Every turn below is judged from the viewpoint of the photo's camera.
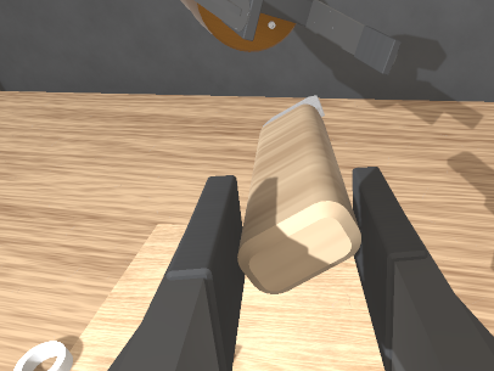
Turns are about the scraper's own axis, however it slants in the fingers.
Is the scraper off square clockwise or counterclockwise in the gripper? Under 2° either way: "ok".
counterclockwise
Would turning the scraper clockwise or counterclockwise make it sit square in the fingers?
clockwise
